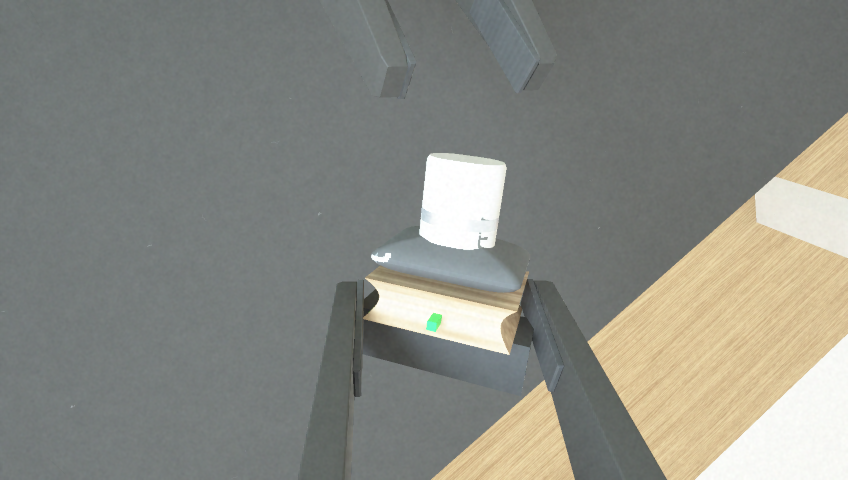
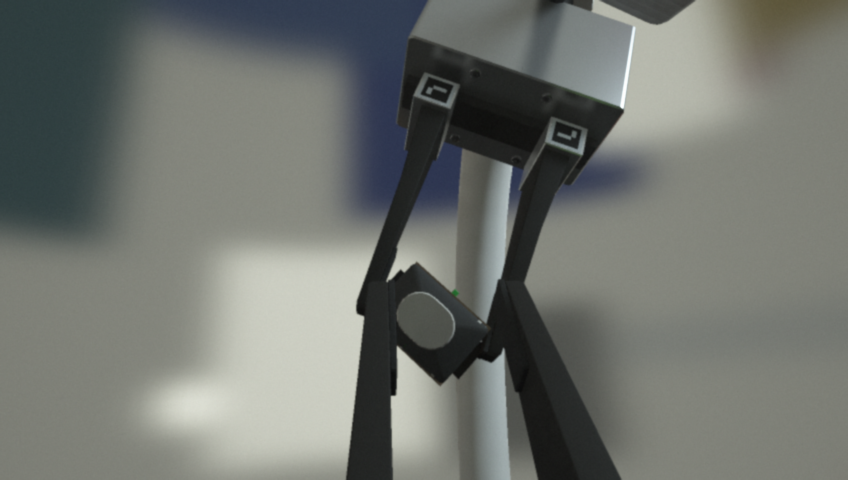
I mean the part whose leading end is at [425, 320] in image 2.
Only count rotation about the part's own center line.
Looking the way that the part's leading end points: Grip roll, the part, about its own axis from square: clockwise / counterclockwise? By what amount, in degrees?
counterclockwise, 22.6 degrees
